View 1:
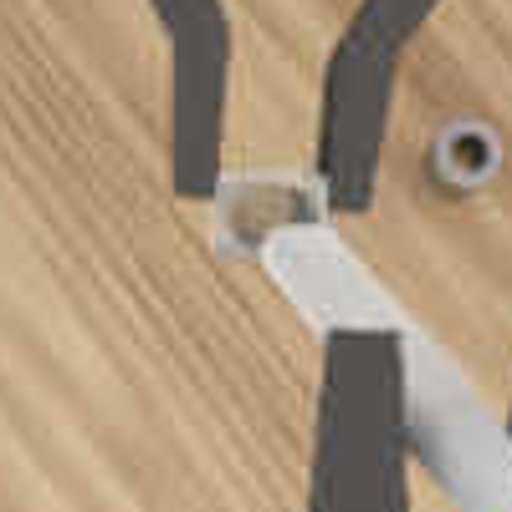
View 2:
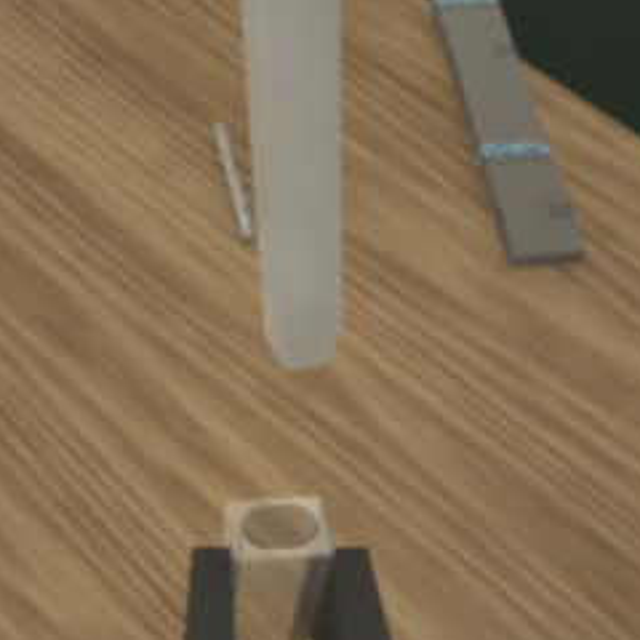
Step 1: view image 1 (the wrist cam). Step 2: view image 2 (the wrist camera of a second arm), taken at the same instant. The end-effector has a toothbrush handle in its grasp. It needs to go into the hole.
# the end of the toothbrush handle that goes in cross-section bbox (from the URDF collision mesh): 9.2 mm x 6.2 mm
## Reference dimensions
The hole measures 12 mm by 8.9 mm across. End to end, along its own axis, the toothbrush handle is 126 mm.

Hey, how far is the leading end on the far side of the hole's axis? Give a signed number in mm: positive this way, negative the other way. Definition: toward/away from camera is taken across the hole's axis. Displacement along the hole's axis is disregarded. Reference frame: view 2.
1
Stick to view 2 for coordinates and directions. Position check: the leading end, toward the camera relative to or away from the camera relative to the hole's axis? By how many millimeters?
away, 1 mm
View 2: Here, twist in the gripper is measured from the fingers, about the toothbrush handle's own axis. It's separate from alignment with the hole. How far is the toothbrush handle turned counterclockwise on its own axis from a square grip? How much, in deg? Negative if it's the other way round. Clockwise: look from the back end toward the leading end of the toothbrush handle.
0
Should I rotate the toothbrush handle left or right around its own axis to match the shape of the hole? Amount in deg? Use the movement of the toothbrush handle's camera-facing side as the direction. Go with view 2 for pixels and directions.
left, 1 degree
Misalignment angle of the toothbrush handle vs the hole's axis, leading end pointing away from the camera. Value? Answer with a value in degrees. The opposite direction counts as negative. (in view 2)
-8
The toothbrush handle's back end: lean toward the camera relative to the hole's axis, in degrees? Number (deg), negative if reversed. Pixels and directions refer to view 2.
-8
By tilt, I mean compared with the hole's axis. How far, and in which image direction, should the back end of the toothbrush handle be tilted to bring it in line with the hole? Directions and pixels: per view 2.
11° to the right
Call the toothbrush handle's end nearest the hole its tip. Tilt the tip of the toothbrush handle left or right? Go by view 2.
Left
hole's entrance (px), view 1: (272, 217)
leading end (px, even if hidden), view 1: (292, 242)
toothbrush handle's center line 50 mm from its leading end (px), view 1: (413, 387)
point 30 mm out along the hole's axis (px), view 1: (292, 231)
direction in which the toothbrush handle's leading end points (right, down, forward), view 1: [-0.20, -0.37, 0.91]
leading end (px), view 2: (304, 361)
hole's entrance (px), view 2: (279, 526)
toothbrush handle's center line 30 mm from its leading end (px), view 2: (294, 83)
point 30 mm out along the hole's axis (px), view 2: (307, 368)
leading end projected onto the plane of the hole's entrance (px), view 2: (277, 520)
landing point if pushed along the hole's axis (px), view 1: (273, 226)
